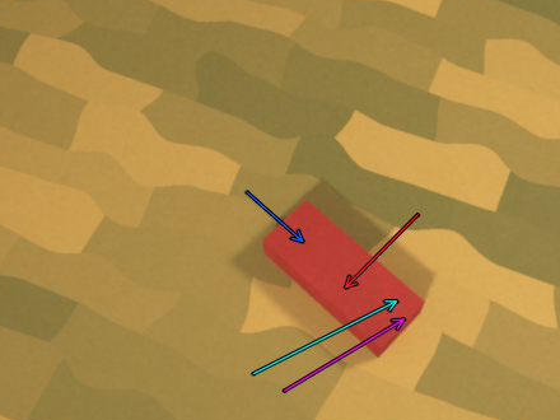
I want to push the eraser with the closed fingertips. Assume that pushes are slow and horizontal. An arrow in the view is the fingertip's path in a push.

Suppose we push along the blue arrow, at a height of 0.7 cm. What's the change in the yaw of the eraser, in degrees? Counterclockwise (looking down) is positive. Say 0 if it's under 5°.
0
